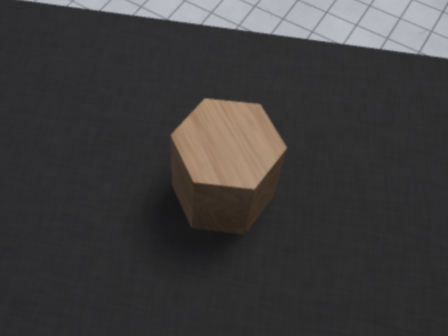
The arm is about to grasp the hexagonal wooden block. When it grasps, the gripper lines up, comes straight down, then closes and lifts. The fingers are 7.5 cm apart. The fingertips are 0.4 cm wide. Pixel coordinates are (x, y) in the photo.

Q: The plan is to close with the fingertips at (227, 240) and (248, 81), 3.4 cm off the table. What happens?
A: It's held firmly, and lifts cleanly.
